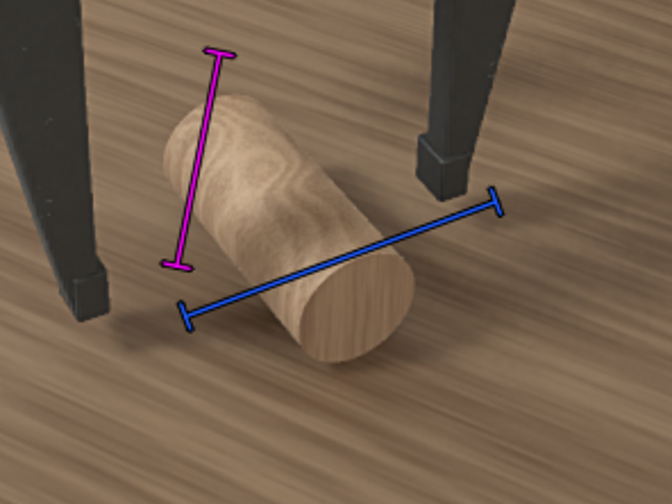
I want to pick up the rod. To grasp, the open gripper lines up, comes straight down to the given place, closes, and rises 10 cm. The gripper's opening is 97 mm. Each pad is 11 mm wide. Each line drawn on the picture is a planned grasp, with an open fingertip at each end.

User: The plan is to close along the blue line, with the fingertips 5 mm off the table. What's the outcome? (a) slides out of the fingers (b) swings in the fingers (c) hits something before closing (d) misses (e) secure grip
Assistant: e
